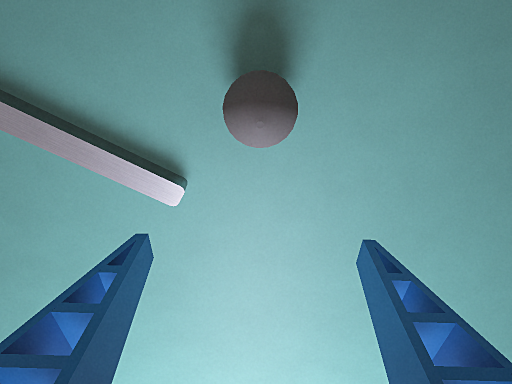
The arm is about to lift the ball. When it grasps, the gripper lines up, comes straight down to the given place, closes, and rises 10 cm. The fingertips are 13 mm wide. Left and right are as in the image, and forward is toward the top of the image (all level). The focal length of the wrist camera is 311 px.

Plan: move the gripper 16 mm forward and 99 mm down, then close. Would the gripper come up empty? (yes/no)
no
